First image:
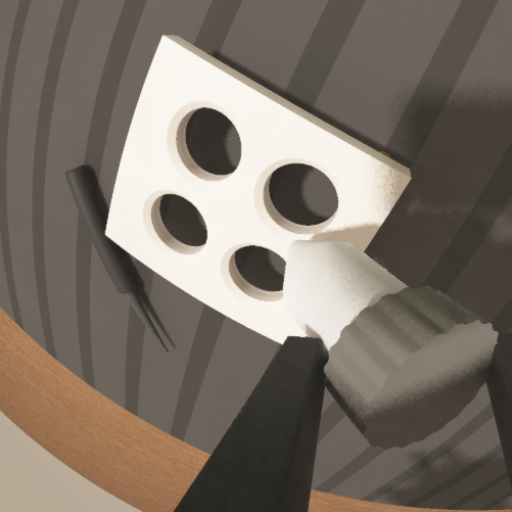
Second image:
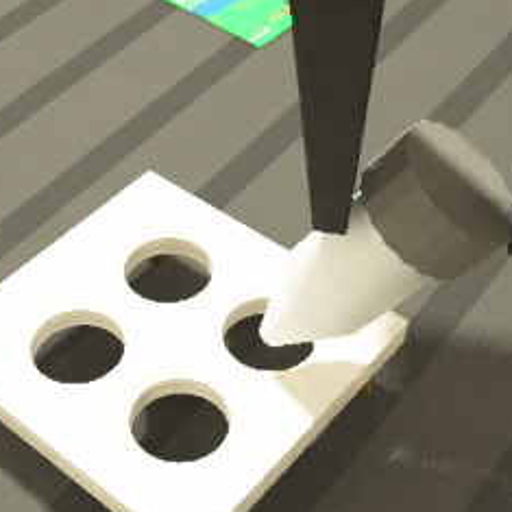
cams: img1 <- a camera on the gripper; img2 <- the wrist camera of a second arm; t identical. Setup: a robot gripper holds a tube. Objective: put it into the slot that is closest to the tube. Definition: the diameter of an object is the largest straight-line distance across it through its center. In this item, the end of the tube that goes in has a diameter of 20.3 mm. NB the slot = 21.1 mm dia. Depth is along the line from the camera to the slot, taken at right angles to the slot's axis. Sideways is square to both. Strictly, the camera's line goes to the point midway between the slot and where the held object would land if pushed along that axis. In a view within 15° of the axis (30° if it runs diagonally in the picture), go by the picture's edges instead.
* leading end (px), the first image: (297, 248)
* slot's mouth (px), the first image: (298, 203)
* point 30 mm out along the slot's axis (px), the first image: (265, 264)
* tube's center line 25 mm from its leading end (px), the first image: (343, 299)
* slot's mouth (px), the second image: (269, 327)
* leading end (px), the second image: (269, 335)
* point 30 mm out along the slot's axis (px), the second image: (277, 229)
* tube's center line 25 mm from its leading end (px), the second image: (349, 271)
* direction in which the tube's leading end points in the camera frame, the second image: [-0.53, 0.48, 0.70]
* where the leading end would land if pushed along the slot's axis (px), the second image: (267, 360)
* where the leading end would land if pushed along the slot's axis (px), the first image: (304, 233)

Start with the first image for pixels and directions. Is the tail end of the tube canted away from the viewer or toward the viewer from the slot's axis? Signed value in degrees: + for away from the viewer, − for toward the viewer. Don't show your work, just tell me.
-19

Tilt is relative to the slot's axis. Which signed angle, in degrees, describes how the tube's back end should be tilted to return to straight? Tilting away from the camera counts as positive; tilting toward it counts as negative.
+19°

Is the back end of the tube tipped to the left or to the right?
right

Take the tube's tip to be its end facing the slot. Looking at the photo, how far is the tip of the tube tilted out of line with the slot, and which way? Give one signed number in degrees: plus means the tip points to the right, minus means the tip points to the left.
-28°

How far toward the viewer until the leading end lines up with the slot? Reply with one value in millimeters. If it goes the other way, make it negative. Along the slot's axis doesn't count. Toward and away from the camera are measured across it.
7.6

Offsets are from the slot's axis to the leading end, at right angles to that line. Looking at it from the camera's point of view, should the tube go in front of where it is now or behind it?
front

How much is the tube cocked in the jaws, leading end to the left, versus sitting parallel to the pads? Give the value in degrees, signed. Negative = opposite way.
33
